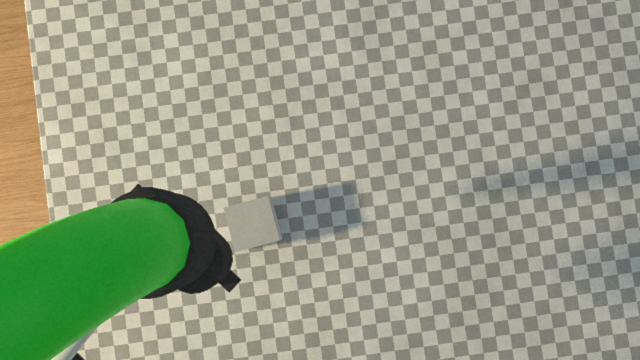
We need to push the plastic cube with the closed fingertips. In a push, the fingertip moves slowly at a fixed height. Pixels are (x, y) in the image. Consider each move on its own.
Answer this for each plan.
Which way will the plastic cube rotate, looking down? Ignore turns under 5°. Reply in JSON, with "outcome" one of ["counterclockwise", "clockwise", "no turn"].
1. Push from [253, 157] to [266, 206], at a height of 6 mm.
{"outcome": "clockwise"}
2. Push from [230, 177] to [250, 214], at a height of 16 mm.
{"outcome": "no turn"}
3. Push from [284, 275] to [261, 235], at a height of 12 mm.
{"outcome": "no turn"}
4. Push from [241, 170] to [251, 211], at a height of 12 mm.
{"outcome": "no turn"}
